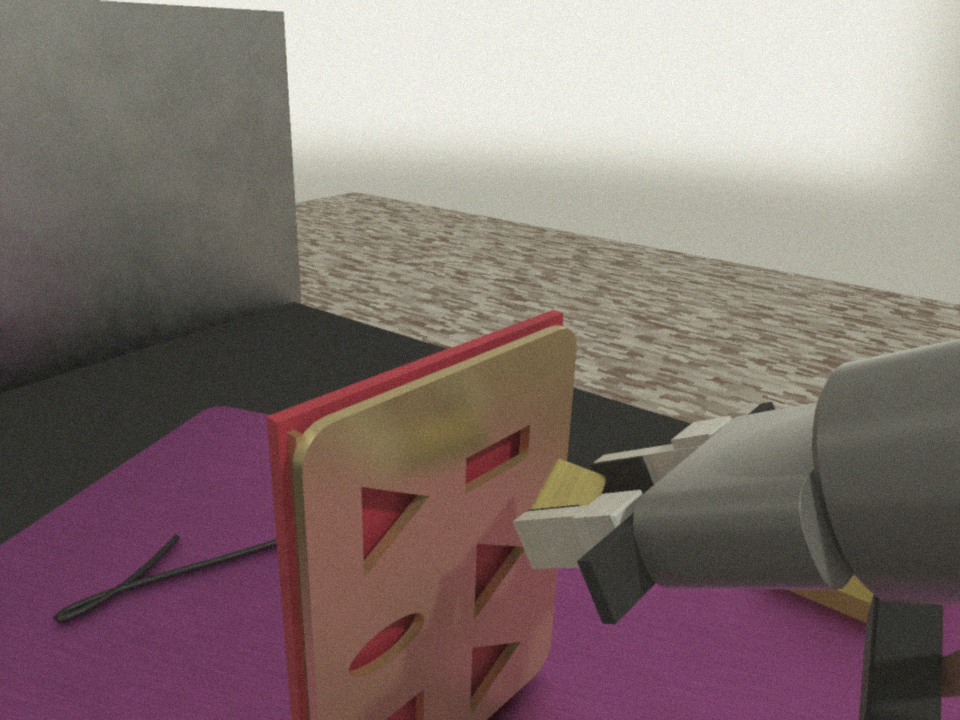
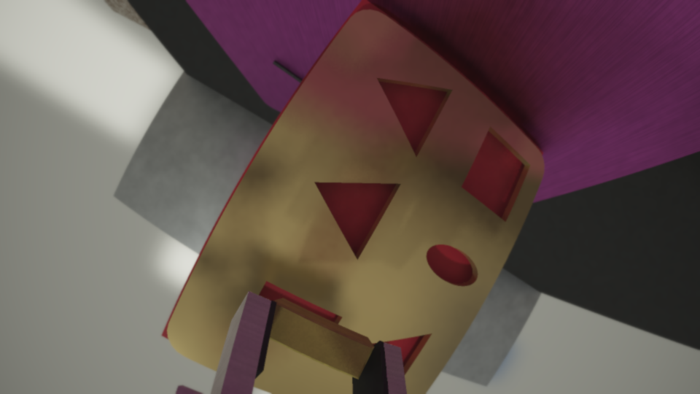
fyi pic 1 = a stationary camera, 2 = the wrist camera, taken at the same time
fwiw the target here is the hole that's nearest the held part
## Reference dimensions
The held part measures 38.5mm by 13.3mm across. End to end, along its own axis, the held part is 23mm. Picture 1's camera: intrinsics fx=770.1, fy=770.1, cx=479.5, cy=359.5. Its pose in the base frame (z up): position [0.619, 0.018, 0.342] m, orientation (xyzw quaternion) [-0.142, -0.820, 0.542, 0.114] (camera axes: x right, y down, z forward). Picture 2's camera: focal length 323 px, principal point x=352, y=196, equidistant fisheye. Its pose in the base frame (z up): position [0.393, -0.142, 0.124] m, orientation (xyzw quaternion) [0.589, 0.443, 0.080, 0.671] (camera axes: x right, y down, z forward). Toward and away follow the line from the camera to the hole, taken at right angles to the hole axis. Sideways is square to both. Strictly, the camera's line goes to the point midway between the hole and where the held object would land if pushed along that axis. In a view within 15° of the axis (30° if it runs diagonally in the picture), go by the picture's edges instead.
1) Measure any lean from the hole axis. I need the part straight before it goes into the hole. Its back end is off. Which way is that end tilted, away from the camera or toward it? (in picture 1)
Away from the camera.

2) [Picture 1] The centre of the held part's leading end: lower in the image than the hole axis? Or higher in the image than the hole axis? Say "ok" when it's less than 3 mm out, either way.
lower

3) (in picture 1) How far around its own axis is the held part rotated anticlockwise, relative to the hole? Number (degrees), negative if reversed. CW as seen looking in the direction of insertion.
3
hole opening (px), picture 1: x=498, y=458
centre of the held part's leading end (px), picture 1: x=540, y=495
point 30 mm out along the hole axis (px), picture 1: x=554, y=484
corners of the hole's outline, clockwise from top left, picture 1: x=466, y=458, x=530, y=424, x=528, y=458, x=464, y=494
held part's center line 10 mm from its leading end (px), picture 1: x=563, y=504
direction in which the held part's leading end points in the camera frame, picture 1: [-0.91, -0.33, 0.24]
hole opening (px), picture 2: x=297, y=314
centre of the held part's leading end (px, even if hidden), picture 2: x=318, y=332
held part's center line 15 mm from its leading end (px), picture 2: x=316, y=338
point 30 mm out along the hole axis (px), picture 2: x=306, y=344
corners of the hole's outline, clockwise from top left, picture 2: x=266, y=280, x=342, y=317, x=325, y=344, x=249, y=310
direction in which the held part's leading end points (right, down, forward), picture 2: [-0.06, 0.27, 0.96]
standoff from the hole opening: 0.026 m
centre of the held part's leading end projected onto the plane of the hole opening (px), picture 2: x=308, y=308
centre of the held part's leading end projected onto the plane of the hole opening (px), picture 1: x=493, y=472
